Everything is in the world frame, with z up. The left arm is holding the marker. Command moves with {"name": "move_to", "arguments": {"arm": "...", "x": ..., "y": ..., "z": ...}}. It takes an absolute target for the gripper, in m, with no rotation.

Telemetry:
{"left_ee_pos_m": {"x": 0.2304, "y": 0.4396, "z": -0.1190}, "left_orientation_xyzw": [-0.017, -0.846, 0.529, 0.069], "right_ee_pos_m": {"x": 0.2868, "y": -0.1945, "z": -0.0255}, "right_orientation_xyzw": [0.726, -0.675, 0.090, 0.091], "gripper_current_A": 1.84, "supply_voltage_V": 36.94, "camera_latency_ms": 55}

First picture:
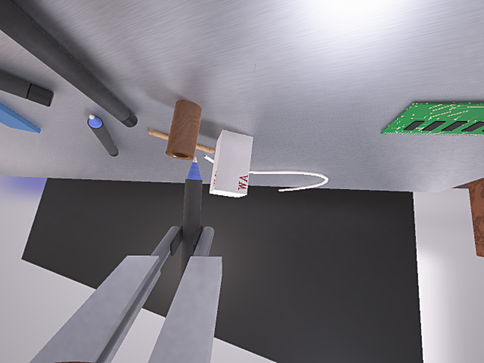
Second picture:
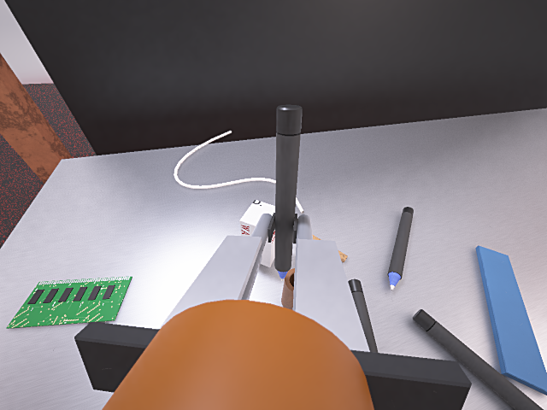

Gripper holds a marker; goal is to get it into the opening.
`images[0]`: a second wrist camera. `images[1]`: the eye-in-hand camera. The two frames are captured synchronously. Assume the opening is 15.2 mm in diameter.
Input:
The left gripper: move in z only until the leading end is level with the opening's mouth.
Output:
{"name": "move_to", "arguments": {"arm": "left", "x": 0.2304, "y": 0.4396, "z": -0.1193}}
